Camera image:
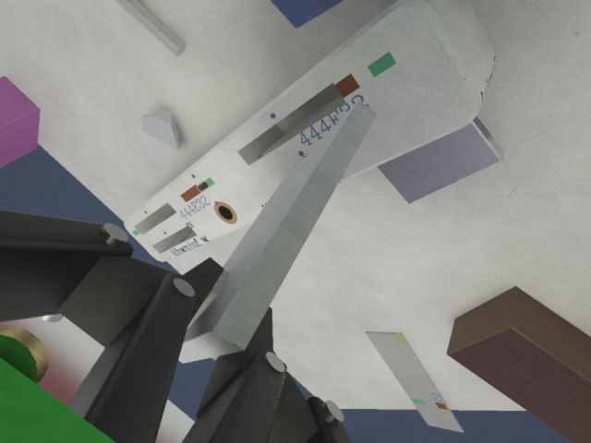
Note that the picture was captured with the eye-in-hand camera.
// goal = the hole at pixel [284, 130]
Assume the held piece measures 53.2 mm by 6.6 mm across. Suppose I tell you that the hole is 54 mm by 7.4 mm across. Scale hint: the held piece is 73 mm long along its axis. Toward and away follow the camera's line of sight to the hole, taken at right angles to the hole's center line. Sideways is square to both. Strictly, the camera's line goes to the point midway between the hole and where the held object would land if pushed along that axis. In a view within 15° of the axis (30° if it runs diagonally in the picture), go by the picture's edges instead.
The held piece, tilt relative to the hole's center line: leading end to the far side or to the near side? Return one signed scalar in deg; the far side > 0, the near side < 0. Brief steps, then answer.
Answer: Leading end at (320, 154)
50 mm back along its center line: (245, 271)
If it were straight, that would be at (236, 252)
The difference has a component of 10.2 px to the far side
At about 2.01 px/mm, that's 10.2 / 2.01 = 5.1 mm
Its back end leans asin(5.1 / 50) = 6° that way, so its leading end points to the near side
Final answer: -6
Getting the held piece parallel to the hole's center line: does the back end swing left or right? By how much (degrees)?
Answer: left, 6°
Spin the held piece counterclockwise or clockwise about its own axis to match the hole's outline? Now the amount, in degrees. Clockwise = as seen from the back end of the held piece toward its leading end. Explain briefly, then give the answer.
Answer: Across its leading end, its midline runs from (313, 148) to (328, 160)
Matched to the hole, that would run from (314, 147) to (326, 161)
So it's rolled about 13° counterclockwise
Final answer: clockwise, 13°
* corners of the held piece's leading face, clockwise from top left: (359, 98), (377, 114), (293, 193), (280, 182)
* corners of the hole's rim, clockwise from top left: (237, 151), (332, 82), (346, 103), (248, 166)
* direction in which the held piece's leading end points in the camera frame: [0.43, -0.72, 0.54]
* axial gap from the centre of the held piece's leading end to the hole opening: 5.7 mm
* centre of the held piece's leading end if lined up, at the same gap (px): (276, 138)
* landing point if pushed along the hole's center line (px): (327, 146)
